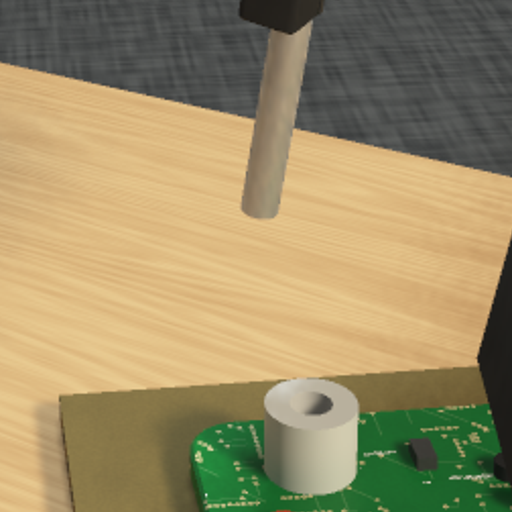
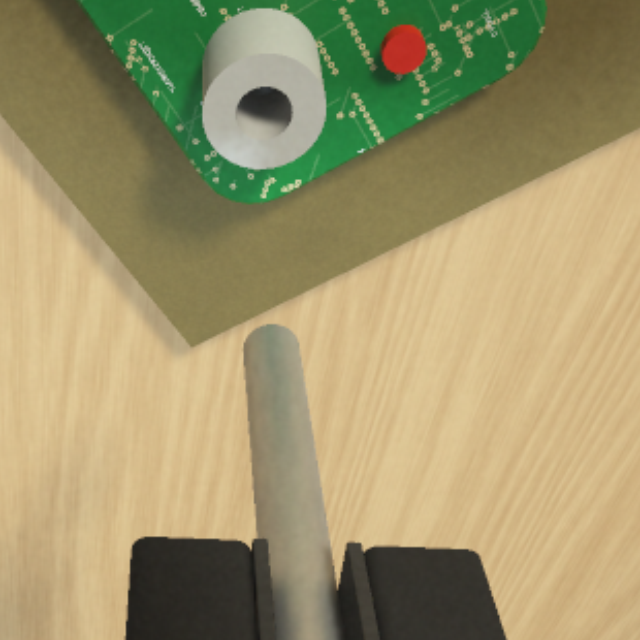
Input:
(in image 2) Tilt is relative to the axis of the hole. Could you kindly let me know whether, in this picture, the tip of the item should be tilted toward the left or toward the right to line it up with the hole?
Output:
The tip should be tilted toward the right.
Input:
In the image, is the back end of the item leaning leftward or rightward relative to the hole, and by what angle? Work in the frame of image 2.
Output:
Rightward, 1.5°
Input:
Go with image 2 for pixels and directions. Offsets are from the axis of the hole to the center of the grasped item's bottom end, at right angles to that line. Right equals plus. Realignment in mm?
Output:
1.2 mm
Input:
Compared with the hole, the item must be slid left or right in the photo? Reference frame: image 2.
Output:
Right
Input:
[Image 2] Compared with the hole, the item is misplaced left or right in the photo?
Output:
Left
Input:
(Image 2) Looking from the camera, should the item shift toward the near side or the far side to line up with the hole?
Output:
Near side
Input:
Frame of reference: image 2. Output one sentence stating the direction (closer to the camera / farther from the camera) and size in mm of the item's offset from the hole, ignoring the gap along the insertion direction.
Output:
The item is 10.5 mm farther from the camera.
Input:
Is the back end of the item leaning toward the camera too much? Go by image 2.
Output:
Yes
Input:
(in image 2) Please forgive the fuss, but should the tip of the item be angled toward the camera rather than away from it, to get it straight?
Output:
Yes
